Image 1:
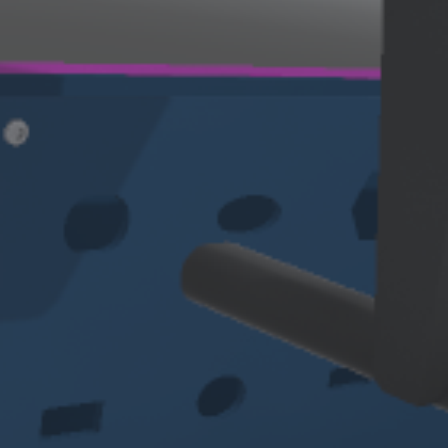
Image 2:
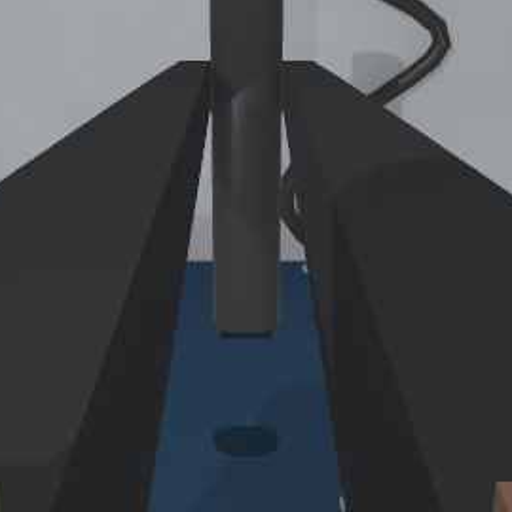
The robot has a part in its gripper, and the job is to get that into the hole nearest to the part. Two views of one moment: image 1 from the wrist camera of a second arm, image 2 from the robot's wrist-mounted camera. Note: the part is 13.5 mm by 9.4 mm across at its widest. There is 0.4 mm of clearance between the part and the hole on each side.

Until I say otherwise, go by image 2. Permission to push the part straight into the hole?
Yes. It's lined up and straight, so slide it straight in.
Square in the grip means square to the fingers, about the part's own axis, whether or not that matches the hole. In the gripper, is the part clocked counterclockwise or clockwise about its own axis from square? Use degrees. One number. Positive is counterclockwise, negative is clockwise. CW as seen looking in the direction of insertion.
0.0
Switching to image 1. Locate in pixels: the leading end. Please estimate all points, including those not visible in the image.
[212, 271]
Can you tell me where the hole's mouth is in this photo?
[97, 224]
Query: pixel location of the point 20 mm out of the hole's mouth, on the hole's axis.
[175, 256]
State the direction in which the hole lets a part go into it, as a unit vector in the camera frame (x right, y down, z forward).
[-0.64, -0.26, 0.72]
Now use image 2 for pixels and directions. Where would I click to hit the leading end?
[246, 318]
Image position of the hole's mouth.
[246, 437]
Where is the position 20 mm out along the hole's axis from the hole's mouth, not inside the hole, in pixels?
[246, 356]
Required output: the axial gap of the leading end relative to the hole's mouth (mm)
29 mm
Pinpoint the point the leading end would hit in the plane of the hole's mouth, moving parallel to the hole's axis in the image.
[246, 437]
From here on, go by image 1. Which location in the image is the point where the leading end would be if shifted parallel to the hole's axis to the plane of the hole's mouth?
[97, 224]
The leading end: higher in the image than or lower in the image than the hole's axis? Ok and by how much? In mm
0 mm
